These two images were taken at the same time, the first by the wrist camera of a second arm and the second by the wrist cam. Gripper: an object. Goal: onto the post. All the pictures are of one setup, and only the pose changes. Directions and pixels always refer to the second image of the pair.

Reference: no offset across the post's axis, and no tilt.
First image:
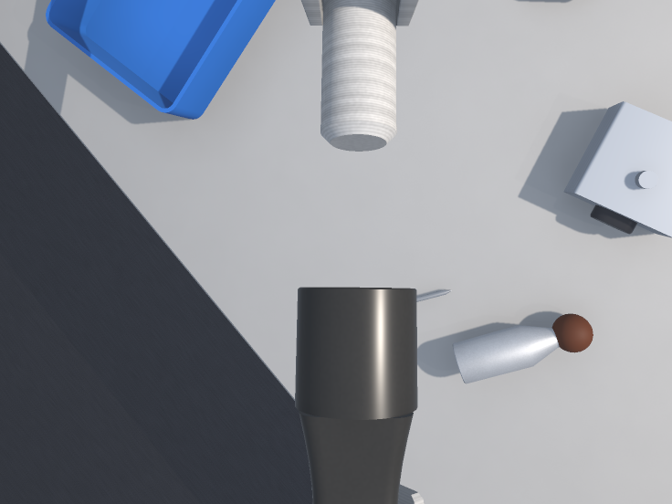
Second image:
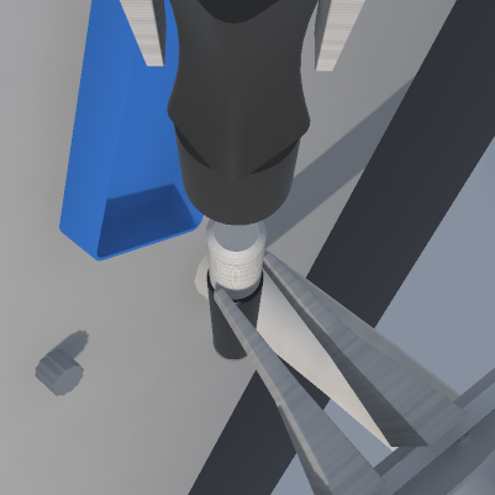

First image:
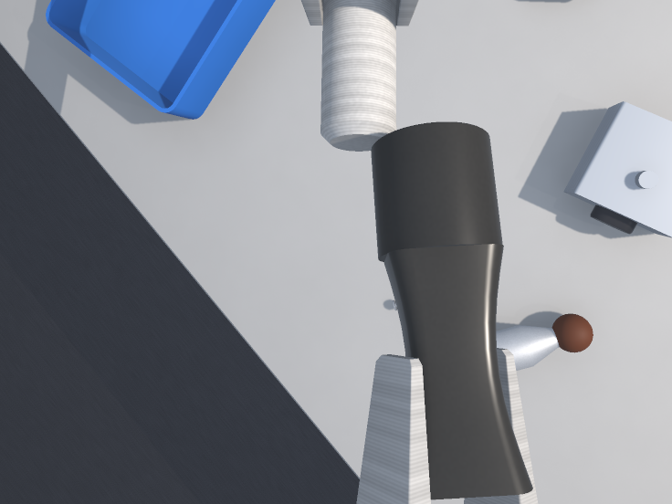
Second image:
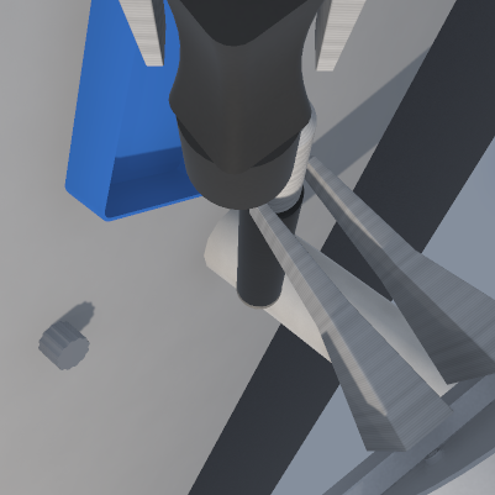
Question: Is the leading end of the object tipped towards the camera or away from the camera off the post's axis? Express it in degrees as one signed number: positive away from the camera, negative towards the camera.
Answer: +6
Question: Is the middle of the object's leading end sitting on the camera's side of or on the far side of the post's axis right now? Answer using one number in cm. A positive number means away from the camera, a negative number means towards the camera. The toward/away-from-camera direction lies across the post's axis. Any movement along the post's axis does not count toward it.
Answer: -1.17
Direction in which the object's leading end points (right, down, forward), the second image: [-0.02, 0.10, 0.99]

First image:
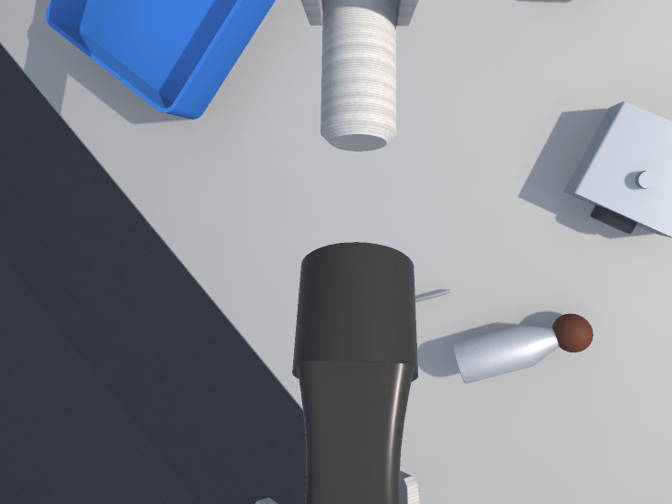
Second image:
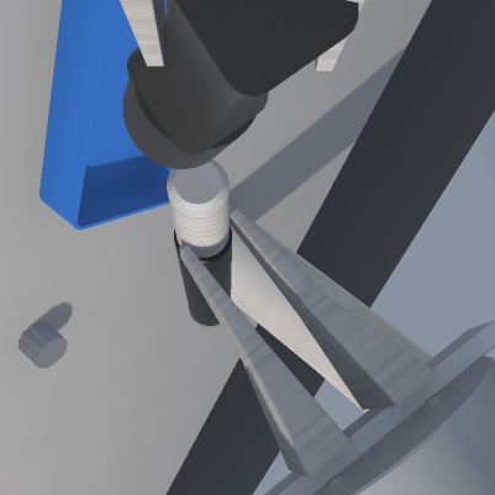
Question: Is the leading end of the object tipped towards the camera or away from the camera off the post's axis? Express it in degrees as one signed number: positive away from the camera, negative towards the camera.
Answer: +18
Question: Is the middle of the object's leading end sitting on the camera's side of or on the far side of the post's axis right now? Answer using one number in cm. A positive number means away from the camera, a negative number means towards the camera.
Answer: +0.39
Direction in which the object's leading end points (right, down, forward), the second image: [-0.27, -0.12, 0.96]

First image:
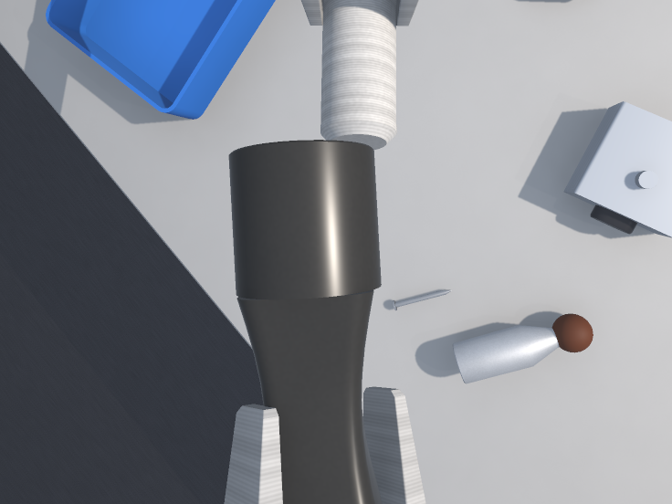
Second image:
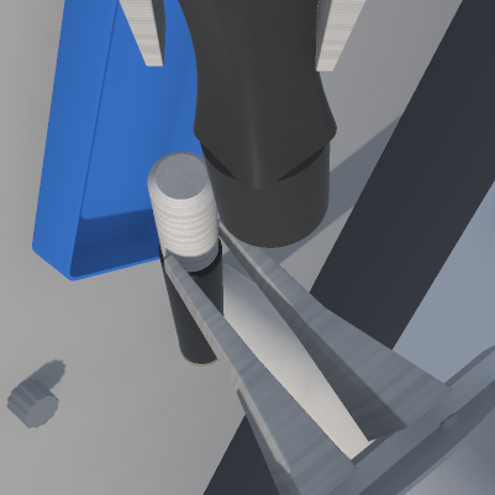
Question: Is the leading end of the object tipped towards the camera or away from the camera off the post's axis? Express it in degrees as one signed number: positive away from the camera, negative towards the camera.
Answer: -4
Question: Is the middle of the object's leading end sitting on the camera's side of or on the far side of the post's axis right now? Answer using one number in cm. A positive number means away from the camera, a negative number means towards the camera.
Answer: -1.05
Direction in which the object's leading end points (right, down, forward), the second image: [0.10, 0.34, 0.93]

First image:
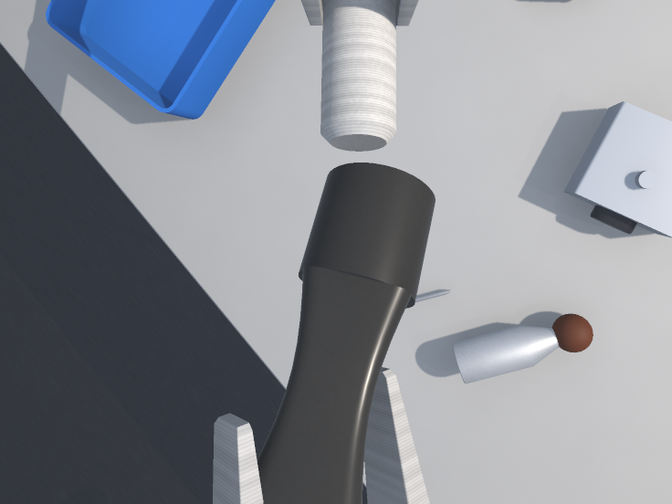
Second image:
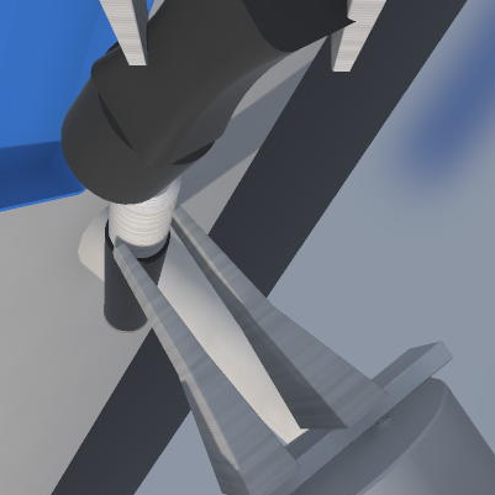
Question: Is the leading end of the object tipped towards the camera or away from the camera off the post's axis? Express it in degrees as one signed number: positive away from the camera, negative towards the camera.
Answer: +1
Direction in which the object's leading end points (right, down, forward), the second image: [-0.52, 0.11, 0.85]
